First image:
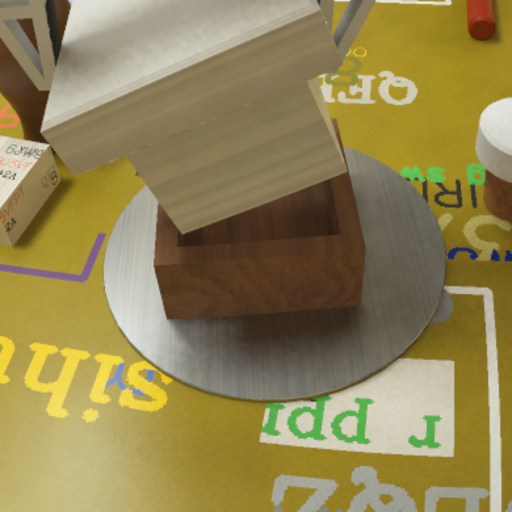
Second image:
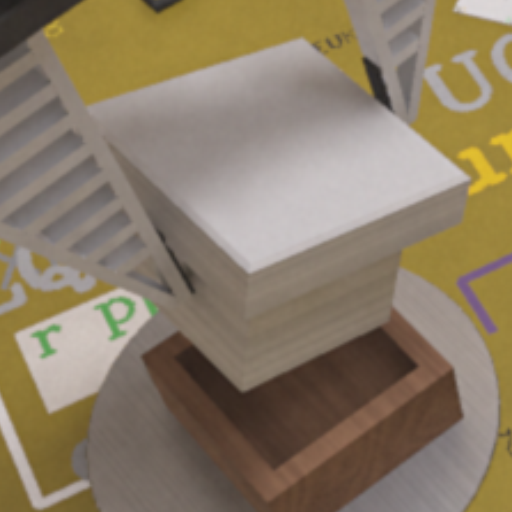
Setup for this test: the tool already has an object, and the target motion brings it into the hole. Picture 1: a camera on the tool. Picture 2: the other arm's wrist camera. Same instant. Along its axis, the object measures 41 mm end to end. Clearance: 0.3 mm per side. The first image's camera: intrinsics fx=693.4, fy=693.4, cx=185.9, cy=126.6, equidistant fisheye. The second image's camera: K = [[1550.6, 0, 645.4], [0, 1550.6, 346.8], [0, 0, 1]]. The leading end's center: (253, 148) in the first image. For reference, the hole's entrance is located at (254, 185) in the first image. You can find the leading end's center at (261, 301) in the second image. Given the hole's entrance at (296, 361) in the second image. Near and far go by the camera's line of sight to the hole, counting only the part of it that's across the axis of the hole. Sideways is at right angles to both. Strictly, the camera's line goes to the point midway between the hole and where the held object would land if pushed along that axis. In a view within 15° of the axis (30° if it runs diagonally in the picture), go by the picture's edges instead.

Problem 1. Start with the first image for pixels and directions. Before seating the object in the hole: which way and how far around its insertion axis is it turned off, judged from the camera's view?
counterclockwise 3°
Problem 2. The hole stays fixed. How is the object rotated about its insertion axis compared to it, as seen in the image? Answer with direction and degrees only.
counterclockwise 3 degrees
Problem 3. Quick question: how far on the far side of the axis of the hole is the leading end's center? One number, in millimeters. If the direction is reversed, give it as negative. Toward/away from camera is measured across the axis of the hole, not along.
-6
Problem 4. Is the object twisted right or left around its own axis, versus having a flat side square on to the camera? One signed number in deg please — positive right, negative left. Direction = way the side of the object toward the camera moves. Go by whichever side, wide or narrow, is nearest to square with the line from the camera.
-12
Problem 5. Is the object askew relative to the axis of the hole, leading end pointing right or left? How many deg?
19° right
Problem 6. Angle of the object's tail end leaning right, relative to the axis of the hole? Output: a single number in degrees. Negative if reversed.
-19
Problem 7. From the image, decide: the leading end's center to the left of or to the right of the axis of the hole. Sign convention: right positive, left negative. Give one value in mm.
1
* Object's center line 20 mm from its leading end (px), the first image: (215, 80)
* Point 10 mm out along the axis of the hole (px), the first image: (252, 154)
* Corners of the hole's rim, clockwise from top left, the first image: (181, 142), (320, 131), (340, 234), (176, 247)
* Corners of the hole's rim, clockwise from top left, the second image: (173, 357), (316, 261), (419, 366), (274, 470)
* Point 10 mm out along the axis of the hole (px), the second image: (286, 335)
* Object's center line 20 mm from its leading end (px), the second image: (269, 226)
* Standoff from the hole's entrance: 17 mm
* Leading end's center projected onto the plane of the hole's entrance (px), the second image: (278, 346)
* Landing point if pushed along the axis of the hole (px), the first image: (258, 201)
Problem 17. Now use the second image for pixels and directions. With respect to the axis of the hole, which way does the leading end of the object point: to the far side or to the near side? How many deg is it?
6° to the near side
